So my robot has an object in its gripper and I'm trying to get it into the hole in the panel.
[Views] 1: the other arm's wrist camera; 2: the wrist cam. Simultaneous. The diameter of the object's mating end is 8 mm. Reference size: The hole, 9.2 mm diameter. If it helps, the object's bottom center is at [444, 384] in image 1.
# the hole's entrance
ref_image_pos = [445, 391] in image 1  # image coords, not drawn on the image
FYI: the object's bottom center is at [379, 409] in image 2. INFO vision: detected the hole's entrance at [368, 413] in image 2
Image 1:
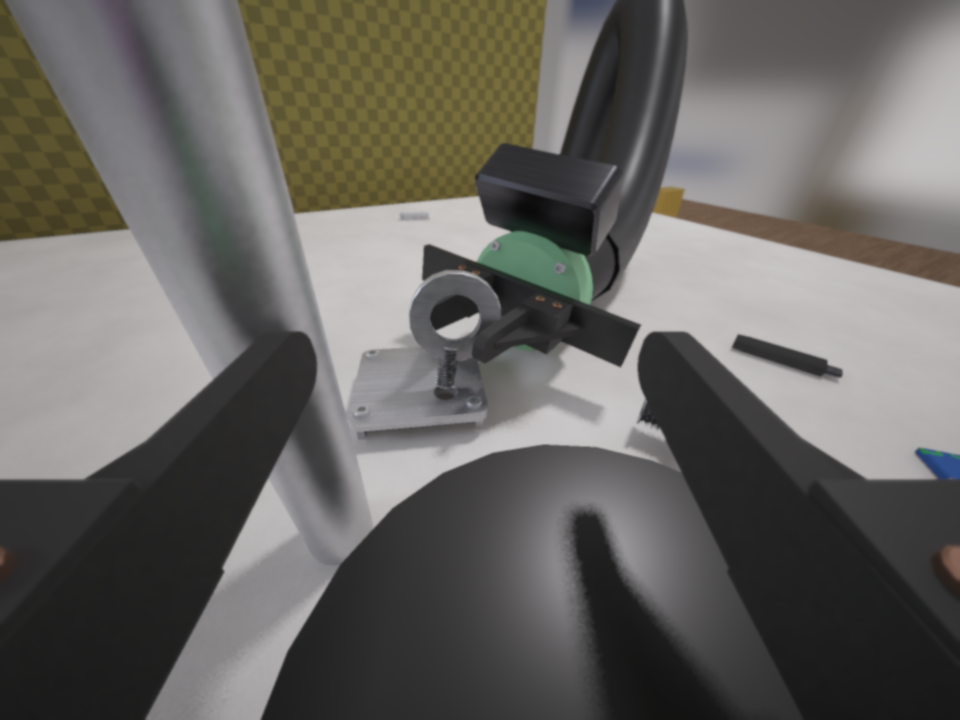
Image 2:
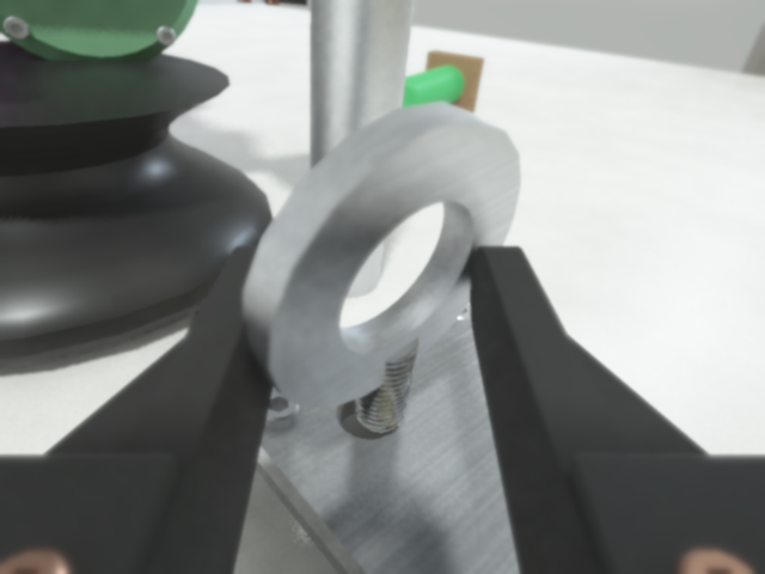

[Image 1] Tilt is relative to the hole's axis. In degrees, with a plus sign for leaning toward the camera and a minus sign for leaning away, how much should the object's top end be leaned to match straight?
+9°

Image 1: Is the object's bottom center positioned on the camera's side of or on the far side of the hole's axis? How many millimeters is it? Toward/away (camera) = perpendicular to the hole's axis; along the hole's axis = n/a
far side, 2 mm

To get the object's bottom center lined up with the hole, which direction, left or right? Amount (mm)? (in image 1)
0 mm
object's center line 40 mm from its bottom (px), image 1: [459, 292]
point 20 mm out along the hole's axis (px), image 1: [443, 352]
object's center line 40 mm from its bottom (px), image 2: [405, 194]
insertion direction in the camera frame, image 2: [-0.10, 0.84, 0.53]
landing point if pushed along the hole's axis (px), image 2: [378, 421]
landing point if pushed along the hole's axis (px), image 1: [444, 388]

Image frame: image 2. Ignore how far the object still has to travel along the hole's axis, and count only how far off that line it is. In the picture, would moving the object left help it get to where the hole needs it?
Yes

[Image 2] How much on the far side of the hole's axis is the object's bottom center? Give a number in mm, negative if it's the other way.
-1
